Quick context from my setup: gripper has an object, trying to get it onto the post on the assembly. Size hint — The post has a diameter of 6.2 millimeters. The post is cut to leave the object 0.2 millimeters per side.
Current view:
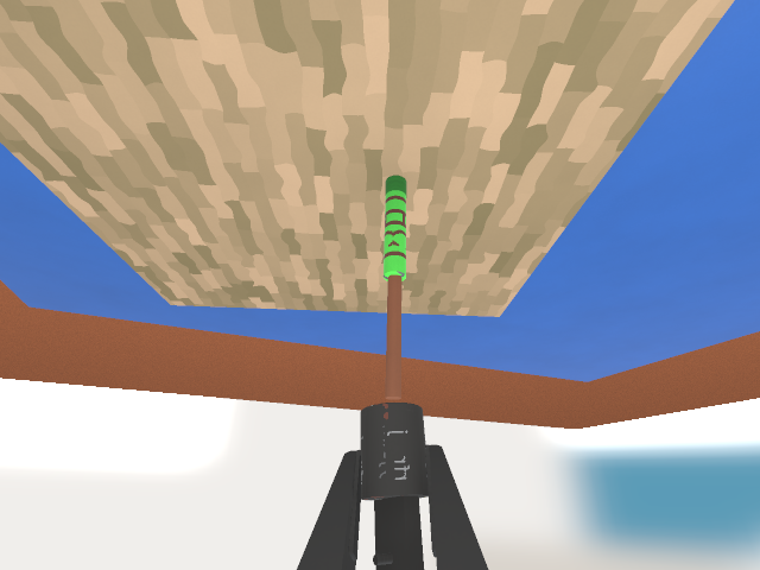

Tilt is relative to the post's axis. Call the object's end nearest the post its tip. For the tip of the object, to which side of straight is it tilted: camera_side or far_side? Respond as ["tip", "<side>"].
["tip", "far_side"]
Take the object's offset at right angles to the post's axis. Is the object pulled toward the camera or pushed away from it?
pulled
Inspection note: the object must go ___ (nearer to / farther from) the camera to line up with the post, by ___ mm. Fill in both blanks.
Farther from, 44.3 mm
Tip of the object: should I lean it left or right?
Right.
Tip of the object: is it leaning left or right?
Left.
